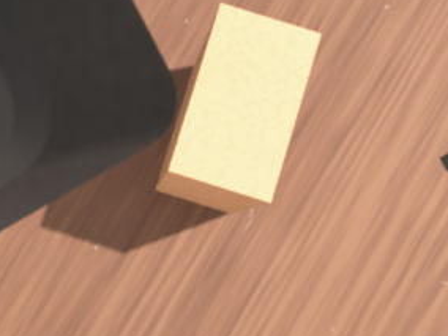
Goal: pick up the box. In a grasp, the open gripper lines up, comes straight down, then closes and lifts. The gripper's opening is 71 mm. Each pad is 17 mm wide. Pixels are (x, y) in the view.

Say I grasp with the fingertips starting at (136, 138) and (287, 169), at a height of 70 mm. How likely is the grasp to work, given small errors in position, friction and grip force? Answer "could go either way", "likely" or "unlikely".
likely
